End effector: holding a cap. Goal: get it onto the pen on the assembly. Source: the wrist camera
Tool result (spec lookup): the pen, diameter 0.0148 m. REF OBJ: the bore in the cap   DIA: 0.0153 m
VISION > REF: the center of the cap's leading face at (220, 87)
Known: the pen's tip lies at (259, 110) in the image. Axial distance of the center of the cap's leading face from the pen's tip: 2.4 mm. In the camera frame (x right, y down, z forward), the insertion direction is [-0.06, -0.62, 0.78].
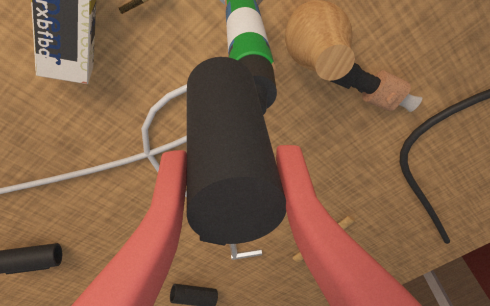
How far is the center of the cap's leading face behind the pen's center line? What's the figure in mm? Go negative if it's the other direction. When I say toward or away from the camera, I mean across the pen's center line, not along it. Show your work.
Leading end at (220, 87), pen at (259, 110)
Gap along the axis ≈ 2.4 mm
Pushed straight on, it lands at (220, 83)
Its miss has a component of 30.6 px toward the viewer
Scale that way ≈ 2.96 px/mm
Offset = 30.6 / 2.96 = 10.3 mm
Final answer: -10.3
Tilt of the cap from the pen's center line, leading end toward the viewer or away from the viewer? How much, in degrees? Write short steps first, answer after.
Leading end at (220, 87)
30 mm back along its center line: (230, 156)
If it were straight, that would be at (222, 153)
The difference has a component of 4.4 px away from the viewer
At about 3.53 px/mm, that's 4.4 / 3.53 = 1.2 mm
Its tail end leans asin(1.2 / 30) = 2° that way, so its leading end points toward the viewer
Final answer: toward, 2°
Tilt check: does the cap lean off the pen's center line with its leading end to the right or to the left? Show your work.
Leading end at (220, 87)
30 mm back along its center line: (230, 156)
If it were straight, that would be at (222, 153)
The difference has a component of 7.0 px to the right
At about 4.52 px/mm, that's 7.0 / 4.52 = 1.5 mm
Its tail end leans asin(1.5 / 30) = 3° that way, so its leading end points to the left
Final answer: left
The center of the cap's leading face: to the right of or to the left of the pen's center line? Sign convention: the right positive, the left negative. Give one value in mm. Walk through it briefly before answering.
Leading end at (220, 87), pen at (259, 110)
Gap along the axis ≈ 2.4 mm
Pushed straight on, it lands at (220, 83)
Its miss has a component of 35.4 px to the left
Scale that way ≈ 3.39 px/mm
Offset = 35.4 / 3.39 = 10.4 mm
Final answer: -10.4
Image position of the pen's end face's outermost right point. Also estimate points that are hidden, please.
(266, 109)
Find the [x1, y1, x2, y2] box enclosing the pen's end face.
[251, 103, 266, 116]
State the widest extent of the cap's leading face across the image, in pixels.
68 px
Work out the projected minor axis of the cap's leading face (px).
59 px
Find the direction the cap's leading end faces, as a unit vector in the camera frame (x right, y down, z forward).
[-0.11, -0.64, 0.76]
